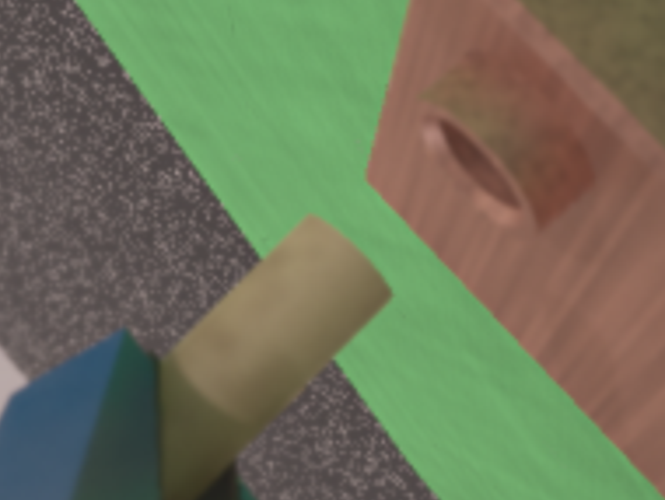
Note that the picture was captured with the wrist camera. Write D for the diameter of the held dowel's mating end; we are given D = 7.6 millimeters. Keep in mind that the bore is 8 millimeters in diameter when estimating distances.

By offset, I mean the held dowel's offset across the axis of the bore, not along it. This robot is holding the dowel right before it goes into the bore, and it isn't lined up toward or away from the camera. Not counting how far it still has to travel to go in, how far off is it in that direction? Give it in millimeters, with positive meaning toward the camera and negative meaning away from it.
+4 mm

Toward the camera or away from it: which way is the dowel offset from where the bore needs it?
Toward

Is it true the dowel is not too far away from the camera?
Yes

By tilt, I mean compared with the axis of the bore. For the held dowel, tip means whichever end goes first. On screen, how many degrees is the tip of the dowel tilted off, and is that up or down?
4.6°, up

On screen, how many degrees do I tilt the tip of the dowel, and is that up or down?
4.6°, down

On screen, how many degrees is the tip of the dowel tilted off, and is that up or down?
4.6°, up

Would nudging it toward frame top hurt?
Yes
